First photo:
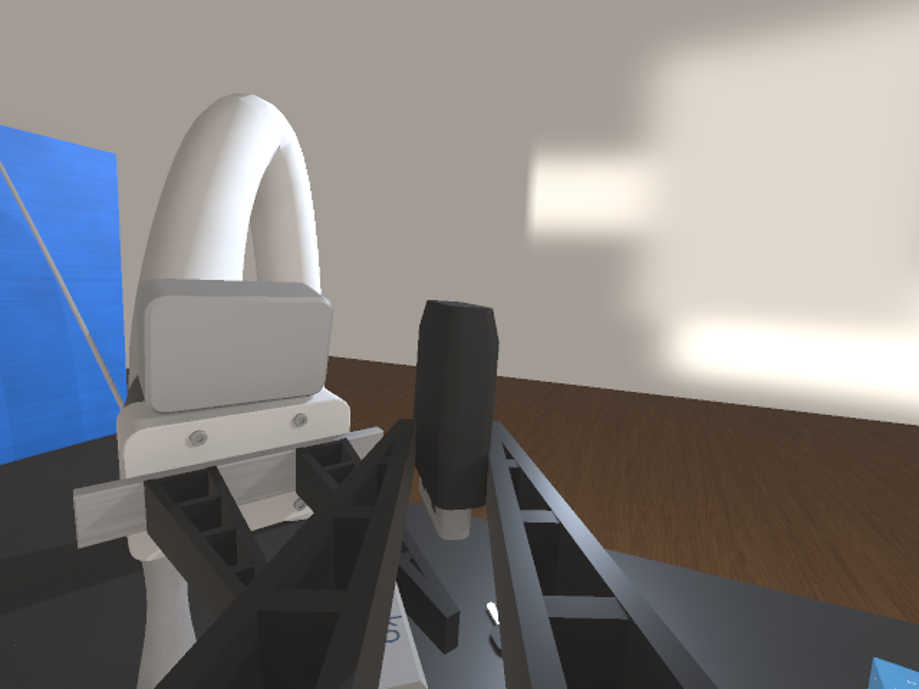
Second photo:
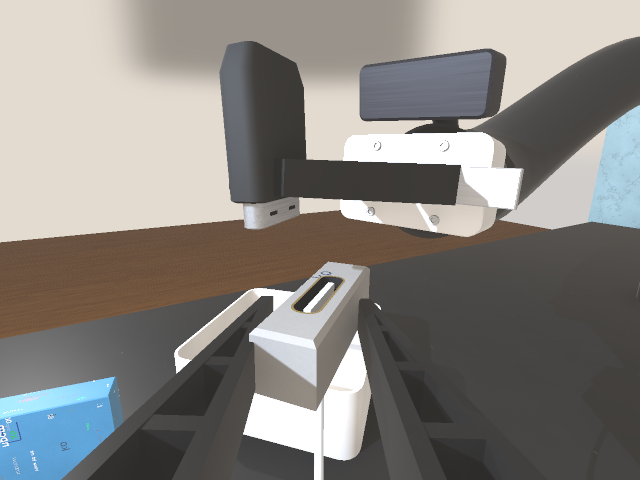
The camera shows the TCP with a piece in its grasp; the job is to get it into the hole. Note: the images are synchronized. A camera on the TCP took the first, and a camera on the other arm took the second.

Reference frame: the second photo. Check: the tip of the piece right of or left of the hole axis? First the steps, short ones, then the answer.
Tip at [274, 220], hole at [320, 292]
Gap along the axis ≈ 18.0 mm
Pushed straight in, it lands at [276, 279]
Its miss has a component of 43.5 px left
Scale that way ≈ 3.47 px/mm
Offset = 43.5 / 3.47 = 12.5 mm
Answer: left
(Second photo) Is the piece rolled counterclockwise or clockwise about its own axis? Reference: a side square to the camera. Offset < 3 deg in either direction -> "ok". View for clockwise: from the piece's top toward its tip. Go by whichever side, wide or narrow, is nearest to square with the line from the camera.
clockwise
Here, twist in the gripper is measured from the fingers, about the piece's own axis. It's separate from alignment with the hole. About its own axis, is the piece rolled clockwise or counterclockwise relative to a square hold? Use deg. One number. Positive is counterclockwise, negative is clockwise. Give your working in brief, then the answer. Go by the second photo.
Across its tip, its midline runs from [265, 220] to [284, 221]
Square in the fingers, that would run from [267, 219] to [282, 221]
So it's rolled about 15° counterclockwise
Answer: 15
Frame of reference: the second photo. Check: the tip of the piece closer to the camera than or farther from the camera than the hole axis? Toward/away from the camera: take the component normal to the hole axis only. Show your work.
The second photo: tip at [274, 220], hole at [320, 292]
The first photo: tip at [441, 510], hole at [362, 590]
Let g be the gap along the axis, d the offset away from the second photo's camera, and s the offset to the right in the second photo
s ≈ -12.5 mm
In the second photo it looks 20.2 mm out along the axis: 0.91 g + 0.41 d + 0.03 s = 20.2
In the first photo it looks 13.6 mm out along the axis: 0.82 g - 0.49 d - 0.3 s = 13.6
Solving: g = 18.1 mm, d = 10.1 mm
Answer: farther
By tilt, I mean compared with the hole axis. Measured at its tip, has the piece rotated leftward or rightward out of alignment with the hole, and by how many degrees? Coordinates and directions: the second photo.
Rightward, 2°
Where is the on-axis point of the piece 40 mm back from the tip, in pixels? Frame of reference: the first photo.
[455, 320]
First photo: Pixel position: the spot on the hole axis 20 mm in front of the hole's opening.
[364, 500]
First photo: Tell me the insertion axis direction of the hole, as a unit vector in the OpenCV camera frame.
[-0.04, 0.99, 0.12]
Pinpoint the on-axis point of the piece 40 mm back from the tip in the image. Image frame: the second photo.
[265, 70]
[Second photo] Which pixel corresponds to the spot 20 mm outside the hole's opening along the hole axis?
[320, 220]
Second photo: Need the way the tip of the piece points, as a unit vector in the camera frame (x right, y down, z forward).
[0.03, 0.97, 0.23]
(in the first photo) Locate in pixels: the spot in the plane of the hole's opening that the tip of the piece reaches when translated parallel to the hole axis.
[438, 590]
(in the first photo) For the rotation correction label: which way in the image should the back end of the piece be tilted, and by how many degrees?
Left, 2°
